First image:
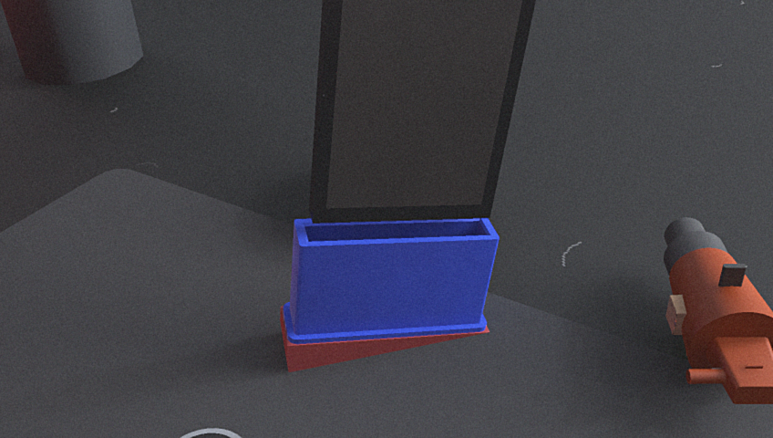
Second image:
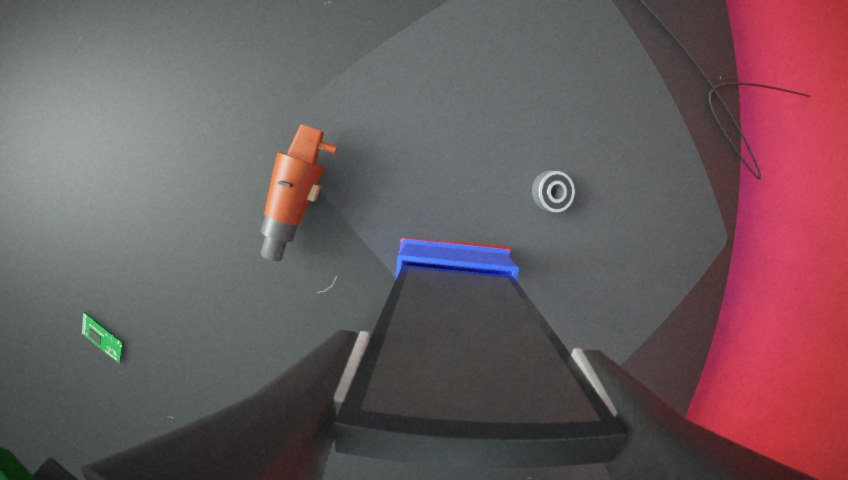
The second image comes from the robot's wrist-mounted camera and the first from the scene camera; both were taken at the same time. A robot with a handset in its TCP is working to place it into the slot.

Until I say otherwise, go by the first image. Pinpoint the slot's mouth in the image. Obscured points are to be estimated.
[397, 229]
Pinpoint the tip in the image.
[400, 214]
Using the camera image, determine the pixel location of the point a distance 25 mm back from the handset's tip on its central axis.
[411, 137]
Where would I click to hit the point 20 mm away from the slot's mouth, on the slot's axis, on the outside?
[405, 170]
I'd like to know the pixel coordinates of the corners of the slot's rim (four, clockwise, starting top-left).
[304, 224], [479, 218], [488, 233], [308, 240]
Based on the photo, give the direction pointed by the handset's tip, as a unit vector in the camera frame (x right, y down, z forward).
[-0.11, 0.84, 0.53]
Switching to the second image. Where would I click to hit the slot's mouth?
[457, 275]
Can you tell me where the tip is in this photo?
[457, 277]
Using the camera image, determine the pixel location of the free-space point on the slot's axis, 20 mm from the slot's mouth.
[459, 287]
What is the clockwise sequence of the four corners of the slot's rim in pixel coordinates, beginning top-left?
[403, 261], [512, 272], [509, 288], [401, 277]
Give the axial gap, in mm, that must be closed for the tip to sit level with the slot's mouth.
5.2 mm
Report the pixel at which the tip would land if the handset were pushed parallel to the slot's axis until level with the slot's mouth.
[456, 275]
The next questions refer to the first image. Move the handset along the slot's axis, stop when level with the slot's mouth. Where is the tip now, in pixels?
[398, 229]
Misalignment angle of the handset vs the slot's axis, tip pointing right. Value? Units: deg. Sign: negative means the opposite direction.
0
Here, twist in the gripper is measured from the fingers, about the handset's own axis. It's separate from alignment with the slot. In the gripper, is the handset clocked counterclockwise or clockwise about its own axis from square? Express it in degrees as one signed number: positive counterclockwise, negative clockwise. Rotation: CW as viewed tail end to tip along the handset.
0
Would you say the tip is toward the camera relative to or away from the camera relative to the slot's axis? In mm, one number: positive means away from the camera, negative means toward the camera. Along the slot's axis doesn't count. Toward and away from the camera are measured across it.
+0.1
